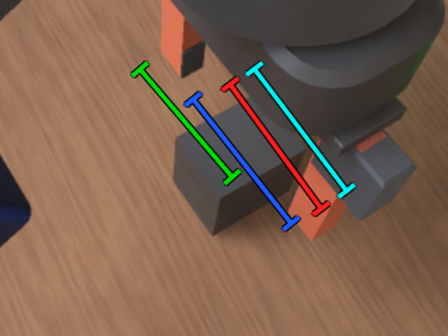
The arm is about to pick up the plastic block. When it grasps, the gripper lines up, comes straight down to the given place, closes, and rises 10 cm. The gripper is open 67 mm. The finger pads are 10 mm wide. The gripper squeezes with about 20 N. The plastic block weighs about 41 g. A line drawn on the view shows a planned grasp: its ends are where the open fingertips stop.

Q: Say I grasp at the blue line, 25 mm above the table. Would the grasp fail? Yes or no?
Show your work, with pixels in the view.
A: Open fingertips: [193, 99] and [291, 223]
Way in: clear.
The fingers overlap it by 12 mm from their tips.
Width at the pads: 30 mm
Once gripped, the pads press on it head-on.
Weight: about 41 g
Center of mass: [235, 166], 1 mm horizontally from the middle of where it's gripped
The pads can hold that.
Answer: No
